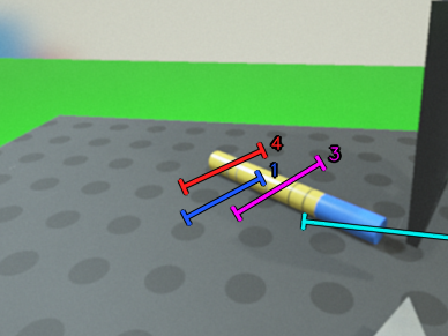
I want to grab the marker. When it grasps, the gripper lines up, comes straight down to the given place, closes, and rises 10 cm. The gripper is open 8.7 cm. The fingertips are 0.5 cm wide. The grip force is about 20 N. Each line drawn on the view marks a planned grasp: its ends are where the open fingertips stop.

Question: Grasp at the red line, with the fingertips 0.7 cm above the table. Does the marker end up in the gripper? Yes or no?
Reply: Yes
